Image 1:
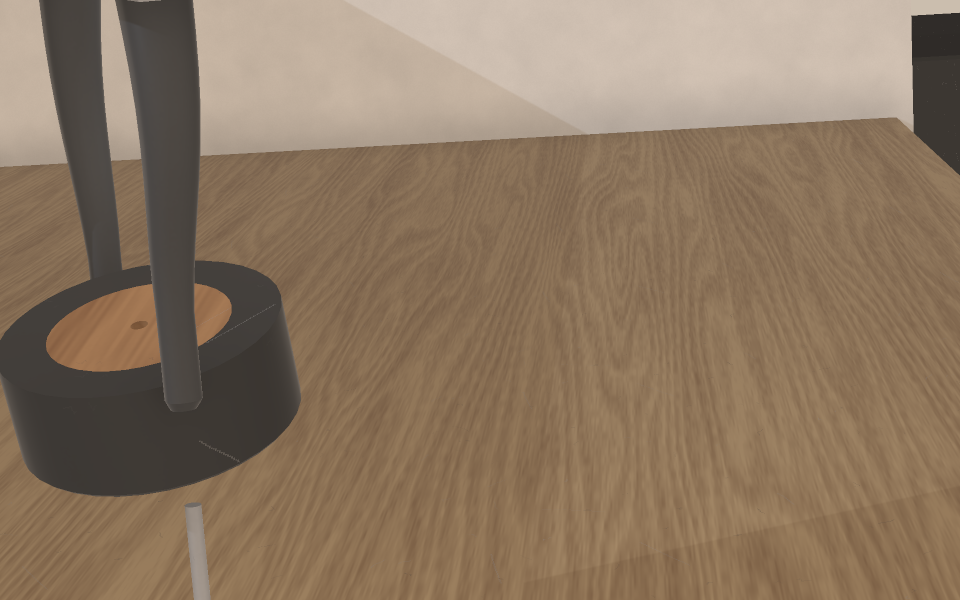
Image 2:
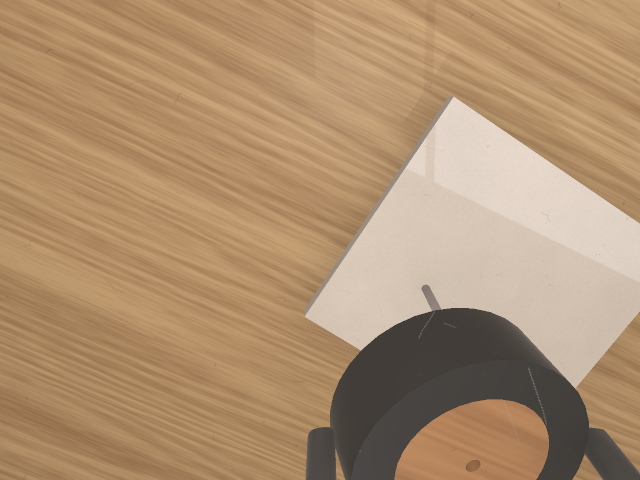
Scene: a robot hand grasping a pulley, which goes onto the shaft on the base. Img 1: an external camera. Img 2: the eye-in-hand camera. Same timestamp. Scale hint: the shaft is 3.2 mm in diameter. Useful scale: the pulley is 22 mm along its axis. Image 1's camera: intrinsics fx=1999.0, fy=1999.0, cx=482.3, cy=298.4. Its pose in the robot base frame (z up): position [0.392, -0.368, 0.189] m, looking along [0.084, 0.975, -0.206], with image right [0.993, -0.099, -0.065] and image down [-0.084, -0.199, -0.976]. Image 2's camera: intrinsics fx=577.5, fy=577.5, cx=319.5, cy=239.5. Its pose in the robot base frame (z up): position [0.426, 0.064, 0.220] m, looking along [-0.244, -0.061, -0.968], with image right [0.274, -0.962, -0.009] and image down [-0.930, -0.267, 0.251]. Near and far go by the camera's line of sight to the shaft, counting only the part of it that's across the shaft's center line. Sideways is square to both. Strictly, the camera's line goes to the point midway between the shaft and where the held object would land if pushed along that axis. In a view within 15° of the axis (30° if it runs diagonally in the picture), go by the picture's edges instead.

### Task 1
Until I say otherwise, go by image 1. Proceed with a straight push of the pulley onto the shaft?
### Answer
No. Swing the pulley's rear end 7 degrees right and 14 degrees away from the camera, pivoting on its leading end. Shift the pulley 4.2 mm right and 10.1 mm towards the camera. Then guide it straight on.
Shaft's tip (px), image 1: (192, 504)
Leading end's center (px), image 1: (162, 421)
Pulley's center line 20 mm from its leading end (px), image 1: (141, 332)
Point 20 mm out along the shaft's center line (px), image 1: (183, 405)
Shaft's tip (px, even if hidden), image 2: (465, 367)
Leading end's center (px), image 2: (436, 401)
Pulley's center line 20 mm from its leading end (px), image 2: (469, 460)
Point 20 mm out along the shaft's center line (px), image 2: (485, 406)
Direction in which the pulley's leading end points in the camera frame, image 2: [-0.20, -0.40, 0.89]
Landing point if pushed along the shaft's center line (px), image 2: (426, 374)
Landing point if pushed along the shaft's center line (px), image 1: (170, 492)

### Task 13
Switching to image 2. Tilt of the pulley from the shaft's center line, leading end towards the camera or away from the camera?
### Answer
Towards

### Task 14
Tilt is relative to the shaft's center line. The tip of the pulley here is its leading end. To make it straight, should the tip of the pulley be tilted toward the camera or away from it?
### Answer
The tip should be tilted 14° away from the camera.
